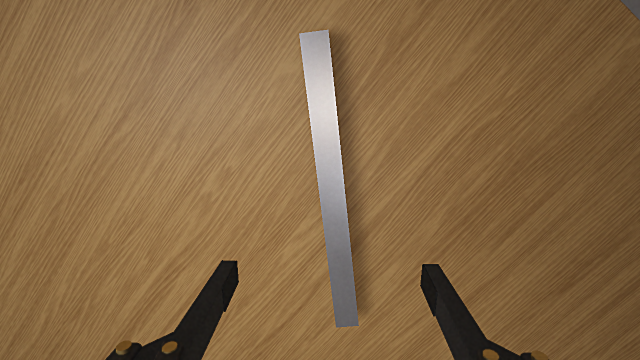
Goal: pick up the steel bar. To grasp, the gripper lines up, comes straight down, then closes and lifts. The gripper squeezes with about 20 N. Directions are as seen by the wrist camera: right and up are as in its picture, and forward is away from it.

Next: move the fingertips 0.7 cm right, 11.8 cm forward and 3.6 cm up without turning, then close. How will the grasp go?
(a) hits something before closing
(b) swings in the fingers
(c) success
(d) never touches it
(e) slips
c
